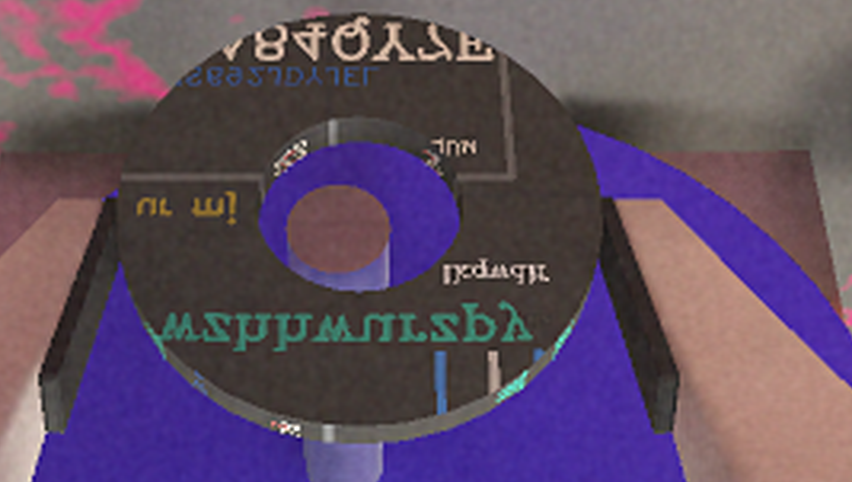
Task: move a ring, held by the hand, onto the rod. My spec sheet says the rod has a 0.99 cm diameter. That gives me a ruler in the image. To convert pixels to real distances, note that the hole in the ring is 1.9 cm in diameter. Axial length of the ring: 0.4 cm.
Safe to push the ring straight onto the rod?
Yes. It's lined up and straight, so push it straight on.
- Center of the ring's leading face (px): [359, 224]
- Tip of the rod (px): [338, 228]
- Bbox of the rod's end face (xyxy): [286, 185, 389, 272]
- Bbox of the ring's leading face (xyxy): [122, 41, 596, 443]
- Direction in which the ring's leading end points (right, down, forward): [0.01, 0.61, 0.80]
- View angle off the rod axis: 32°
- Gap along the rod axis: 1 mm
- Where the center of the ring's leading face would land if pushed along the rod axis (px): [359, 231]
